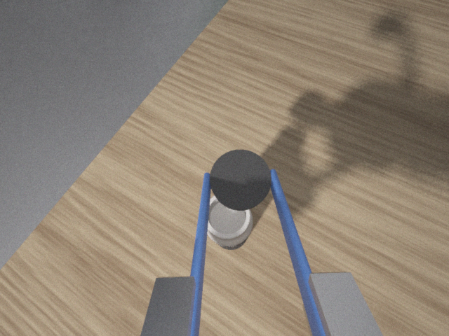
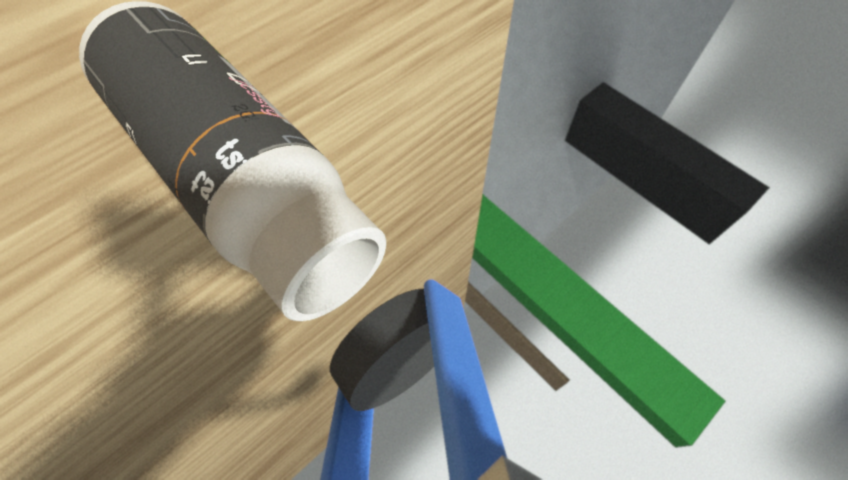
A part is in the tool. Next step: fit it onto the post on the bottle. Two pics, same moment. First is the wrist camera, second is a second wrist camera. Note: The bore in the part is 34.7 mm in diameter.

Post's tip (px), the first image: (226, 214)
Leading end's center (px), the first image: (239, 181)
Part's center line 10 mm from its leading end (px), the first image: (240, 178)
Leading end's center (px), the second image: (386, 335)
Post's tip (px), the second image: (339, 277)
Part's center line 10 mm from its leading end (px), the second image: (405, 360)
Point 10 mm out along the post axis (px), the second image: (362, 303)
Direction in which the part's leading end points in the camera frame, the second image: [-0.61, -0.64, 0.48]
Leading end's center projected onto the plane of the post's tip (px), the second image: (356, 301)
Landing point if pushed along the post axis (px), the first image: (239, 187)
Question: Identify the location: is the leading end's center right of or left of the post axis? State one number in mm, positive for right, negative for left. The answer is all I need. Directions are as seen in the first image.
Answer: 9.7
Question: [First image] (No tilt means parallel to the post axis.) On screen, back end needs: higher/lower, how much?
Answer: Higher, 7°
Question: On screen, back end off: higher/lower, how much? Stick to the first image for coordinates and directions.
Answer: Lower, 7°
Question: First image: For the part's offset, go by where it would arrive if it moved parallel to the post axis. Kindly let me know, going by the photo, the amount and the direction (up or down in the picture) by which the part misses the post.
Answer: Up, 19.3 mm
